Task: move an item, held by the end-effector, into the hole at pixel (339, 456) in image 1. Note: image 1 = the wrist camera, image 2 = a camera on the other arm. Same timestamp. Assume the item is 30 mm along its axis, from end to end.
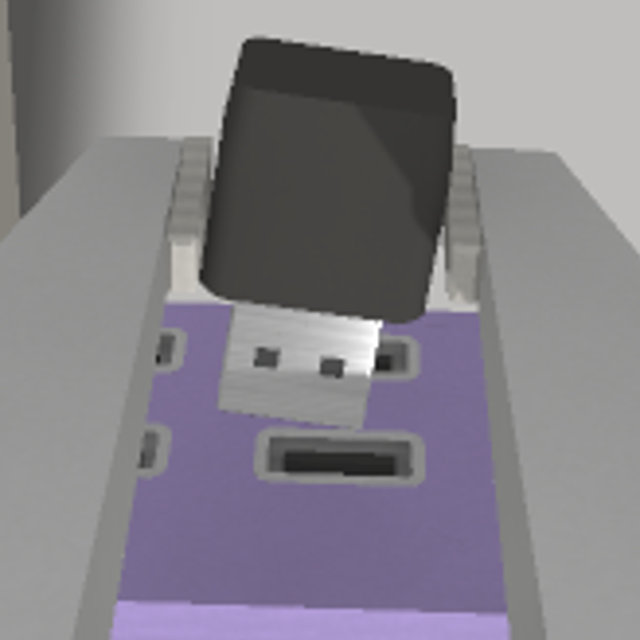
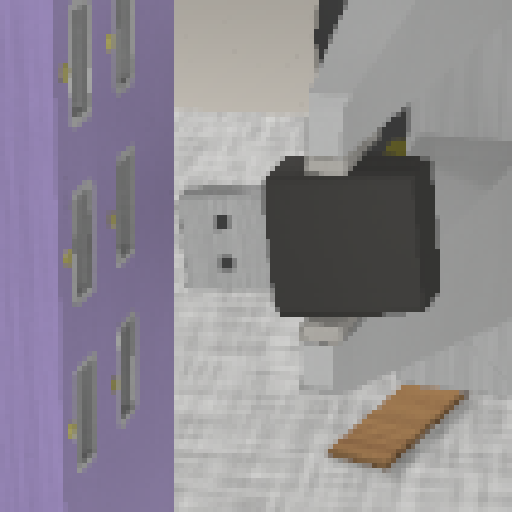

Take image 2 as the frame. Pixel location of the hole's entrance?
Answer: x=125, y=206

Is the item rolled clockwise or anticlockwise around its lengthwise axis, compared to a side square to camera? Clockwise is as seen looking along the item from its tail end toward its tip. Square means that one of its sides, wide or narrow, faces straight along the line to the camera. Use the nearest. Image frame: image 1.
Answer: Anticlockwise

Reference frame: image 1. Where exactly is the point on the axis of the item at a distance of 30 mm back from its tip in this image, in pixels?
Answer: x=347, y=78

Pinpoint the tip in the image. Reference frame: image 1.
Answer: x=290, y=404

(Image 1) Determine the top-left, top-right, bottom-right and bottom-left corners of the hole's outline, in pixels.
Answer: x=269, y=435, x=411, y=440, x=413, y=477, x=266, y=472

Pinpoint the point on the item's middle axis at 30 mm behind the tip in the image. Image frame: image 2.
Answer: x=425, y=234

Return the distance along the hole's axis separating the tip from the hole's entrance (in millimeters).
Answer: 7.0 mm

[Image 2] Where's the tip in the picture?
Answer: x=186, y=238

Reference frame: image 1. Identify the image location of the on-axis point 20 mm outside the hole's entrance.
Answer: x=347, y=250

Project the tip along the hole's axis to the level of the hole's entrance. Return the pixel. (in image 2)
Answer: x=133, y=232

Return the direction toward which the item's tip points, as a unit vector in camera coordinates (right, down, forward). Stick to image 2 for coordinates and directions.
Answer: [-0.90, -0.03, 0.44]

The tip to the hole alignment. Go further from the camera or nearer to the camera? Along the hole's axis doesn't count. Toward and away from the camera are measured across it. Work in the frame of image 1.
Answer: Further

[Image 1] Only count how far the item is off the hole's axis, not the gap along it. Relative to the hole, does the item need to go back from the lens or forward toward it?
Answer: Back from the lens, 2.7 mm.

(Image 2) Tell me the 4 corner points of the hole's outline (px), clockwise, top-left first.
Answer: x=118, y=163, x=132, y=152, x=132, y=247, x=119, y=259

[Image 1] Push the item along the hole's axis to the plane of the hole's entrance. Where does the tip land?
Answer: x=288, y=476

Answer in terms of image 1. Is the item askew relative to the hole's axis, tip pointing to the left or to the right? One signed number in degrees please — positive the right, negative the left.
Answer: -7

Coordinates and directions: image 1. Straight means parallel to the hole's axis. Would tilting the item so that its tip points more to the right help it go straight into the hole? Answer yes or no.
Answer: yes
